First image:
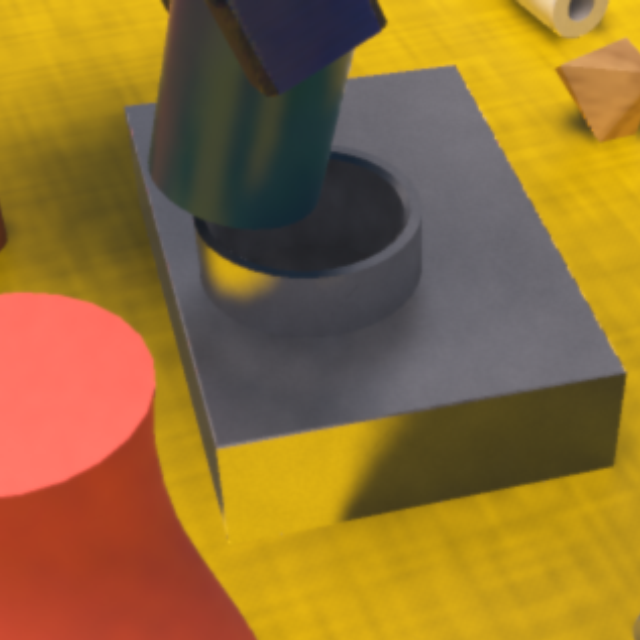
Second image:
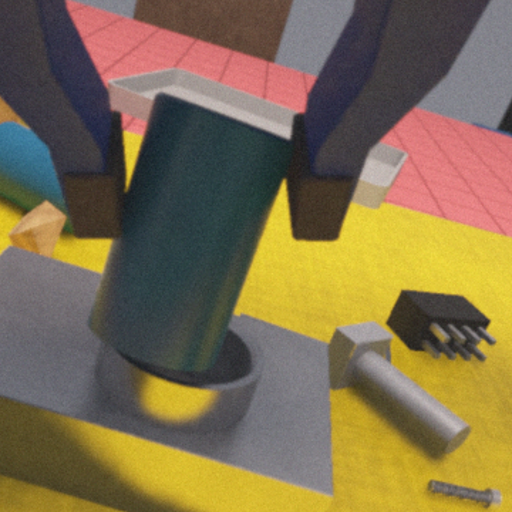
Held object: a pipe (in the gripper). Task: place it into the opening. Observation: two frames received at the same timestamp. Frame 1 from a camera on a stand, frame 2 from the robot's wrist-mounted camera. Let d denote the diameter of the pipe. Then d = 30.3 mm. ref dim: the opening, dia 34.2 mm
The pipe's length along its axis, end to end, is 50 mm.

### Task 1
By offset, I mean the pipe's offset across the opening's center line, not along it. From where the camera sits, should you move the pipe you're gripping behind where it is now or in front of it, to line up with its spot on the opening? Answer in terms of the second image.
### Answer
Behind
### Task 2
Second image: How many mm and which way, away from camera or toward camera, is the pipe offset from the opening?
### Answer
11 mm toward the camera.
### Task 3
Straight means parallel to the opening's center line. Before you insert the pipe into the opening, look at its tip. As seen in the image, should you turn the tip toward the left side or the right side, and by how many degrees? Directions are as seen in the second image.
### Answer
The right side, 3.2 degrees
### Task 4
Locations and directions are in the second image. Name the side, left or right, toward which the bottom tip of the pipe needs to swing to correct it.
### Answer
right
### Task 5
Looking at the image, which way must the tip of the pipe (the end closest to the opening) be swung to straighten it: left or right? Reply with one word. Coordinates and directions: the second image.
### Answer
right
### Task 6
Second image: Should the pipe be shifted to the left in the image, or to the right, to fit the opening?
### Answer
It should be shifted to the right.
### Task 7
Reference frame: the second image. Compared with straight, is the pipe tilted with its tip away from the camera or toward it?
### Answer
It's tilted with its tip toward the camera.
